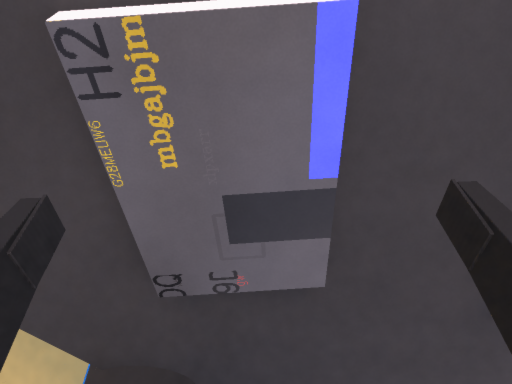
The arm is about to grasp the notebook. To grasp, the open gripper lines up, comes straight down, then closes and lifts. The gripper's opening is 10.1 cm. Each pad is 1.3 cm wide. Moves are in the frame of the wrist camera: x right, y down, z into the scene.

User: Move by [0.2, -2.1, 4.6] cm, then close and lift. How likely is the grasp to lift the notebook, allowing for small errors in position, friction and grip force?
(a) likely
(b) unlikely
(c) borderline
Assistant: b
